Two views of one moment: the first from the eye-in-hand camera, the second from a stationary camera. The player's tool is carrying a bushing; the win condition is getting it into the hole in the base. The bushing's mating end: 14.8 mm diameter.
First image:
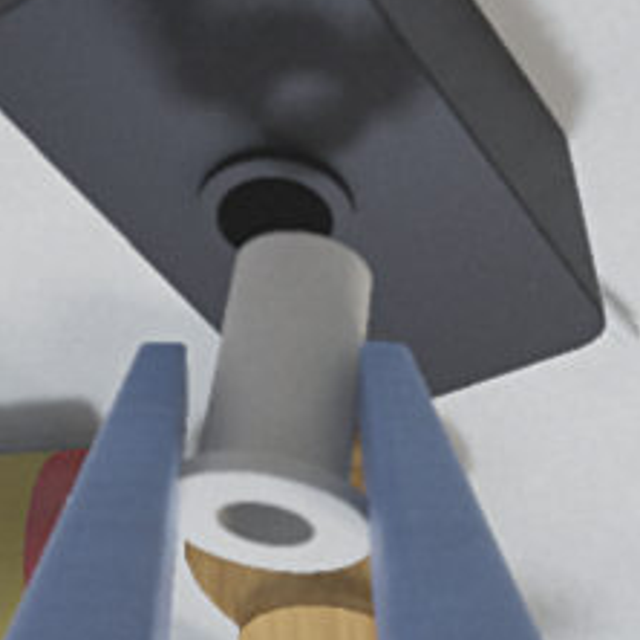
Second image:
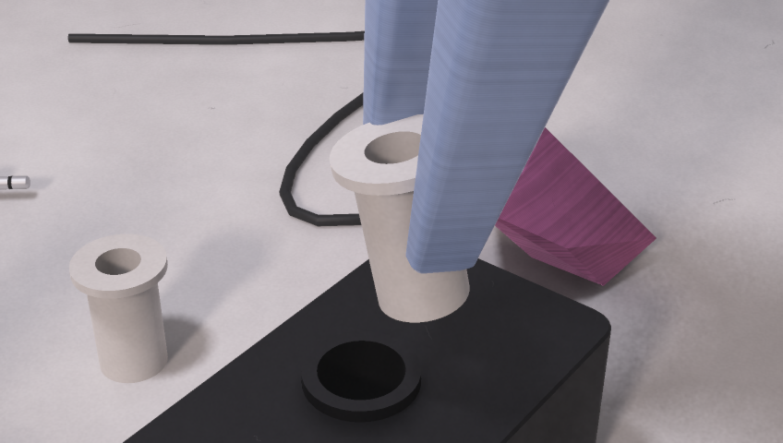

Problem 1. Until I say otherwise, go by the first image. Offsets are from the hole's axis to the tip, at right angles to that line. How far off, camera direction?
9.6 mm too close to the camera.
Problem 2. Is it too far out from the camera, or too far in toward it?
Too far in toward the camera, 9.6 mm.
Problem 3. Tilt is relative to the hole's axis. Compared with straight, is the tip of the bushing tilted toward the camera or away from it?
The tip is tilted 9.1° toward the camera.
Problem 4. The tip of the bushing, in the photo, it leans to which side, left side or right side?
right
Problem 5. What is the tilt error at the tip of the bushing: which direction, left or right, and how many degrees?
Right, 3.9°
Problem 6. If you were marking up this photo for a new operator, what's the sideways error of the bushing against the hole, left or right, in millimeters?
Right, 3.8 mm
